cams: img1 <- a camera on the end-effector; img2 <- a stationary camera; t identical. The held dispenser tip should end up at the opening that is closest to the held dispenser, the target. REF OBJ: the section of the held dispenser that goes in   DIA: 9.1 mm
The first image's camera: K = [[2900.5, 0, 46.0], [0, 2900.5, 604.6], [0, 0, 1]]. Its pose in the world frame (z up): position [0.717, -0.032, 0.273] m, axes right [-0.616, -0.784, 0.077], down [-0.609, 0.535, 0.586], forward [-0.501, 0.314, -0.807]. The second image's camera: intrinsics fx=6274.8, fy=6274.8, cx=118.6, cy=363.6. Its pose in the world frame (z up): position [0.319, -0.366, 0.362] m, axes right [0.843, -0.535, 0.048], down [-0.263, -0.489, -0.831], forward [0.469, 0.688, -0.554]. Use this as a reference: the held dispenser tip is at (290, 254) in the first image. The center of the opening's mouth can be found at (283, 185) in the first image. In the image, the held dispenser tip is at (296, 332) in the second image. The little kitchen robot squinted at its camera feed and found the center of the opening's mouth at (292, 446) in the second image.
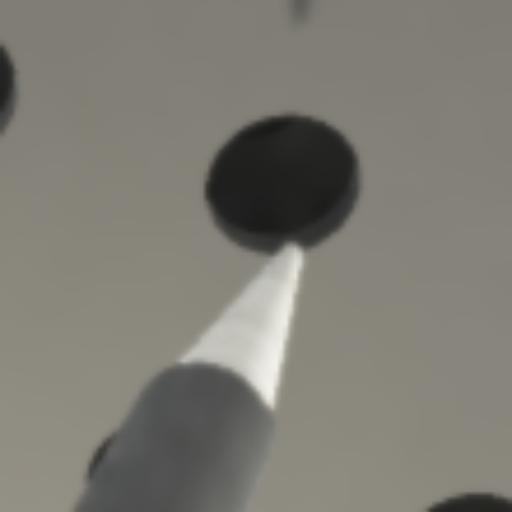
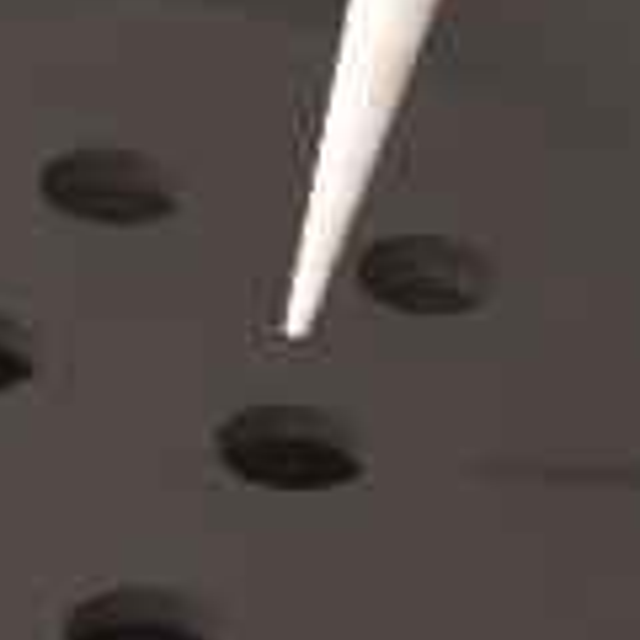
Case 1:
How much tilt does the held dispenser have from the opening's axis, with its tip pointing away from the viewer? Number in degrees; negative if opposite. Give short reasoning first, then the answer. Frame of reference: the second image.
If it were straight, the held dispenser would be seen about 57° from end-on
It's seen about 74° from end-on
Its tail end leans 74 - 57 = 17° away from the viewer, so its tip points toward the viewer
=> -17
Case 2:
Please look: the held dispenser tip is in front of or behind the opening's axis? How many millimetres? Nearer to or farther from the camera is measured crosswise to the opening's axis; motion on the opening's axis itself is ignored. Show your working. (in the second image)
The second image: tip at (296, 332), opening at (292, 446)
The first image: tip at (290, 254), opening at (283, 185)
Let g be the gap along the axis, d the offset away from the second image's camera, and s the offset to the right in the second image
s ≈ -0.5 mm
In the second image it looks 10.2 mm out along the axis: 0.83 g + 0.56 d = 10.2
In the first image it looks -1.1 mm across the axis (right is positive): -0.96 d + 0.27 s = -1.1
Solving: g = 11.6 mm, d = 1.0 mm
=> behind, 1.0 mm
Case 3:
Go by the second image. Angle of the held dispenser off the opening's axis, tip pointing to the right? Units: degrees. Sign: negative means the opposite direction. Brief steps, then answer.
Tip at (296, 332)
20 mm back along its center line: (357, 124)
If it were straight, that would be at (310, 142)
The difference has a component of 45.5 px to the right
At about 11.34 px/mm, that's 45.5 / 11.34 = 4.0 mm
Its tail end leans asin(4.0 / 20) = 12° that way, so its tip points to the left
=> -12
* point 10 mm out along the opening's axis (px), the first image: (299, 239)
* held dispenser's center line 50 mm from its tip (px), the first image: (185, 464)
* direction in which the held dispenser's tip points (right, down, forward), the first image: [0.22, -0.41, 0.89]
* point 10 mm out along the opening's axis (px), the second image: (299, 354)
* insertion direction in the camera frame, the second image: [-0.05, 0.83, 0.55]
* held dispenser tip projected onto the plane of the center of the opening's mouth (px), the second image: (288, 440)
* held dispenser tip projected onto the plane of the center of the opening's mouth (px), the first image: (272, 191)
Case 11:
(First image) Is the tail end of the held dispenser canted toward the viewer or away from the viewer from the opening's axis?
toward
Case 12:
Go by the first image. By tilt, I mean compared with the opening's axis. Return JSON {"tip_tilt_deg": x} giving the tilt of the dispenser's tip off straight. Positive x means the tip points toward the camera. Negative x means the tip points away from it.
{"tip_tilt_deg": -16}
